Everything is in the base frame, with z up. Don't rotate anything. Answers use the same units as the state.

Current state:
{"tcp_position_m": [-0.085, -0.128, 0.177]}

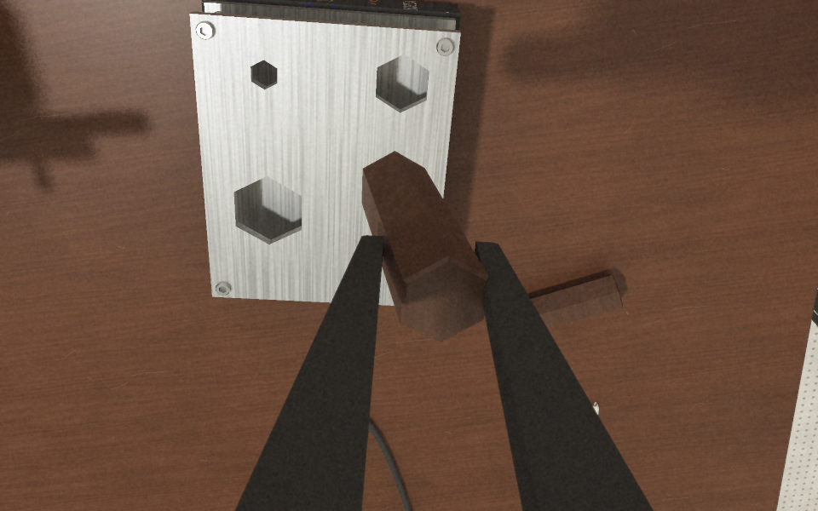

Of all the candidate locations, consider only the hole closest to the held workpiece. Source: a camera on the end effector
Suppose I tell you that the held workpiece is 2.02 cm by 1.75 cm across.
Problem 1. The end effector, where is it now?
[-0.085, -0.128, 0.177]
